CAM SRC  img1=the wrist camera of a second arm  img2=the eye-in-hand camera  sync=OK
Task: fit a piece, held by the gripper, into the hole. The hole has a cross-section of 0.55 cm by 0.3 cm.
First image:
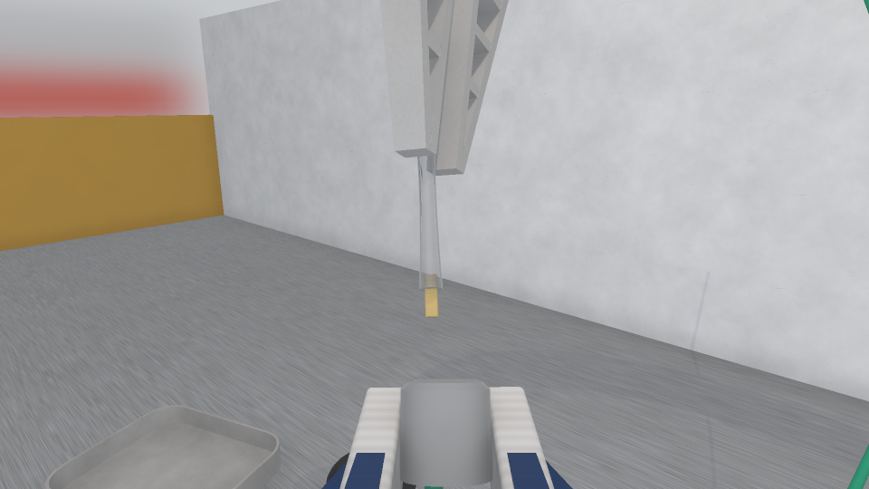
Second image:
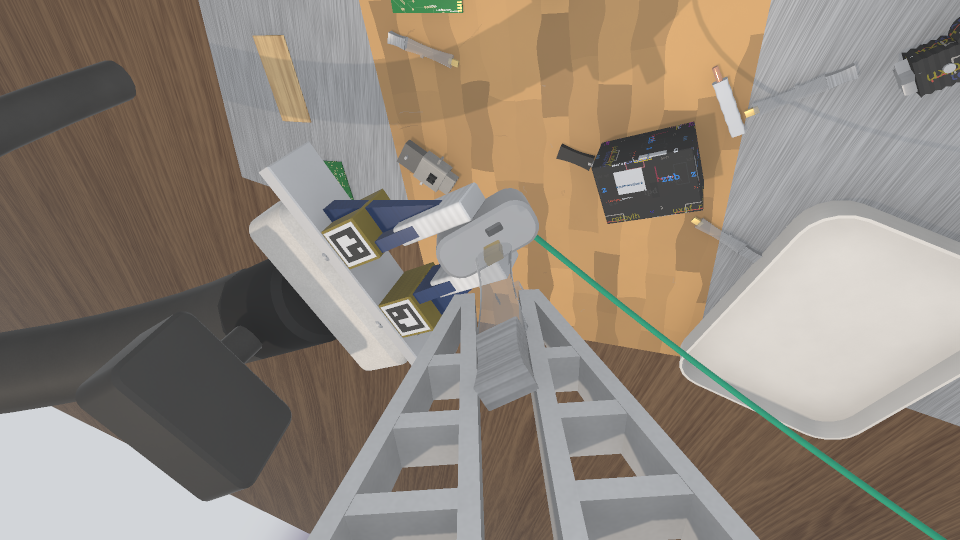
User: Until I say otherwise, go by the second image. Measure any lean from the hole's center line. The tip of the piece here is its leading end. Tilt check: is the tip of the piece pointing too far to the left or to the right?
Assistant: right

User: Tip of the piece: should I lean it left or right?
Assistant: Left.

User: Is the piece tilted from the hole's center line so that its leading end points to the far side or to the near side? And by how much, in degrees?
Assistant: 1° to the far side

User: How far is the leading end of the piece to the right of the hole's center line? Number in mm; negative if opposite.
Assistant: -1.7

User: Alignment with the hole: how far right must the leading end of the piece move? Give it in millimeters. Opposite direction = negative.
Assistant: 1.7

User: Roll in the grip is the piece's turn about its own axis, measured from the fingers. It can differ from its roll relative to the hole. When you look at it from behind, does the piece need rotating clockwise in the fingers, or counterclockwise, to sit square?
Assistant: clockwise

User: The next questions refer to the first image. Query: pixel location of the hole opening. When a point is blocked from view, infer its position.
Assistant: (433, 380)

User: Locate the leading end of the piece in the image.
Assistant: (432, 317)

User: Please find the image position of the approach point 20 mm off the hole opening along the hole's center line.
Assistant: (432, 284)

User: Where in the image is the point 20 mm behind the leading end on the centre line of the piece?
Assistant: (428, 224)

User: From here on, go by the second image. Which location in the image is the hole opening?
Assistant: (494, 229)

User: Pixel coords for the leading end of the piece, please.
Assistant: (492, 246)

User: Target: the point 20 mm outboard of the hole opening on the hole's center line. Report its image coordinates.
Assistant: (500, 253)

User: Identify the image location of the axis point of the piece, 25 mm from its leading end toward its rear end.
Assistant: (496, 284)

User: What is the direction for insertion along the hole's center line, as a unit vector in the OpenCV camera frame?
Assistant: [-0.06, -0.40, 0.91]

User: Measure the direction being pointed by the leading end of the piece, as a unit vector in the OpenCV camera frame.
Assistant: [-0.01, -0.40, 0.92]

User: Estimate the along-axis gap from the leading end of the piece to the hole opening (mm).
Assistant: 12.8

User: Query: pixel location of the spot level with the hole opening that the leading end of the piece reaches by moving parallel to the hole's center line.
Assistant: (489, 232)

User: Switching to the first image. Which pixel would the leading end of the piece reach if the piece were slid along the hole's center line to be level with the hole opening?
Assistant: (432, 380)

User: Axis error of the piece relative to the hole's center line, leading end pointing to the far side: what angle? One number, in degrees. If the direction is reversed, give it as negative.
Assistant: 2

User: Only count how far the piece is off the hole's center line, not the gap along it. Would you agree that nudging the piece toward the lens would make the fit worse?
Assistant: Yes

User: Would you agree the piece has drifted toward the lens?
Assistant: Yes
